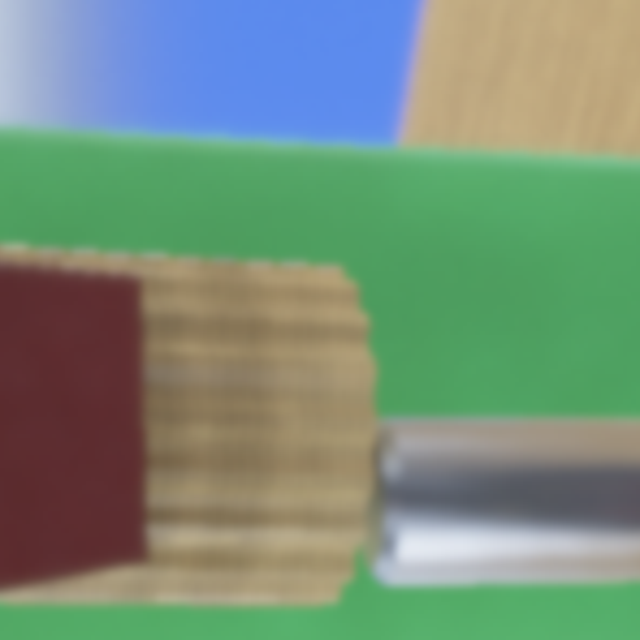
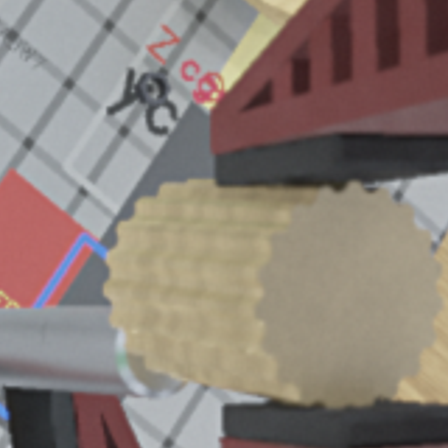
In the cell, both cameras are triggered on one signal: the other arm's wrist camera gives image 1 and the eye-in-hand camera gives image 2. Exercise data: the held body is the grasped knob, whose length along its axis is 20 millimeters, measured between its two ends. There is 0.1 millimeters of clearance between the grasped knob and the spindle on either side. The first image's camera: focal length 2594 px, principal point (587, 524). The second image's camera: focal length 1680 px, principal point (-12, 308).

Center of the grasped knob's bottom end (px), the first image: (327, 436)
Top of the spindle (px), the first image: (370, 501)
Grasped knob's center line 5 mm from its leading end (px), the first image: (221, 432)
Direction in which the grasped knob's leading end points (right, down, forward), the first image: [0.93, 0.02, 0.37]
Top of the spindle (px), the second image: (161, 352)
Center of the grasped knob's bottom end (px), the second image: (191, 279)
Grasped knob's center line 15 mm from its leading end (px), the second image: (304, 292)
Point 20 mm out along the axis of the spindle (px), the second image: (302, 356)
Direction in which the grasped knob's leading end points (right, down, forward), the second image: [-0.42, -0.08, 0.90]
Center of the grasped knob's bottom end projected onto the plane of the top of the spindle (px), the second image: (185, 279)
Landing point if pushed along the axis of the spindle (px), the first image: (347, 436)
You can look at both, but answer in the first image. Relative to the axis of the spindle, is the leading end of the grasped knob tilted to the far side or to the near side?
Far side
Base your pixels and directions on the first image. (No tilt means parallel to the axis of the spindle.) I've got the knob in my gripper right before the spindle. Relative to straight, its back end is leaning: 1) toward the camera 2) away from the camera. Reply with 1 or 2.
1
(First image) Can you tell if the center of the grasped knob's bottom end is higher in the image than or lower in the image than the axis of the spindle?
Higher
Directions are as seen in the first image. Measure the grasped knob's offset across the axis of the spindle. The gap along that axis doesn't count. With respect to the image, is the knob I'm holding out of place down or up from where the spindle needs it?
up
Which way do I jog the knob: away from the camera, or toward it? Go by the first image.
toward
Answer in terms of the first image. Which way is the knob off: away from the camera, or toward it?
away
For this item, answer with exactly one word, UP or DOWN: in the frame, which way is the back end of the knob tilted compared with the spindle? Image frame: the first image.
UP
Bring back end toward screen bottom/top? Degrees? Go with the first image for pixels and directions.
Toward screen bottom, 2°
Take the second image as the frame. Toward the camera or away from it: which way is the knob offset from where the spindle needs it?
Away
